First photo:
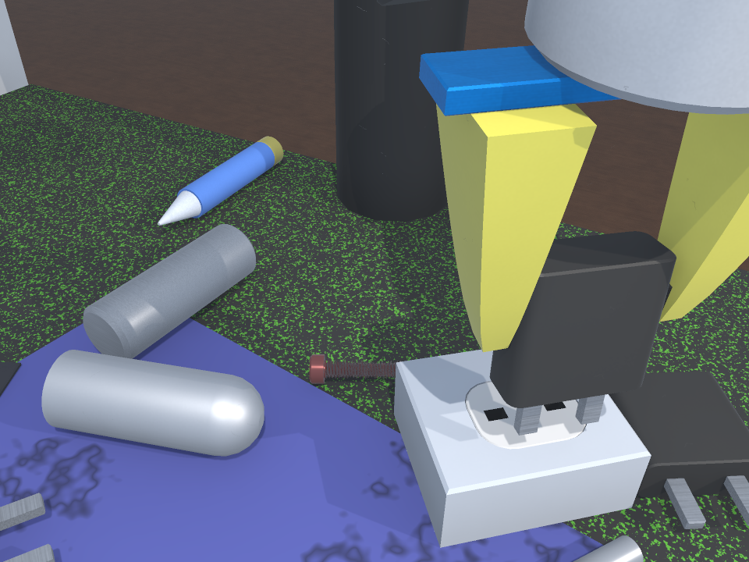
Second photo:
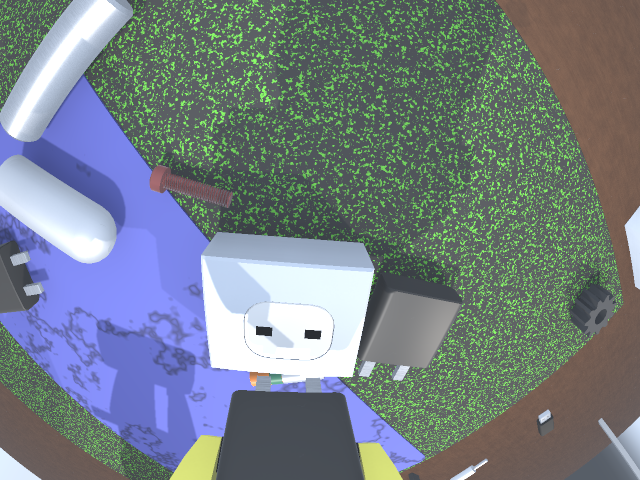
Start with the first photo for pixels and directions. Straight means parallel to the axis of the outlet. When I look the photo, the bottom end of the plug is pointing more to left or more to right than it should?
right
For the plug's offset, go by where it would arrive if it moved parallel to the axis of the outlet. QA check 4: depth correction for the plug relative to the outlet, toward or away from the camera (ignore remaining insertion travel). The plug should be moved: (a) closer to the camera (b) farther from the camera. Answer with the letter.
b
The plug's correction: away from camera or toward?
Away from the camera.
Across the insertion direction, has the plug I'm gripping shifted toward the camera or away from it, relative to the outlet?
It has shifted toward the camera.
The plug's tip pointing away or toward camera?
toward
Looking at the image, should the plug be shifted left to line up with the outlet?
Yes
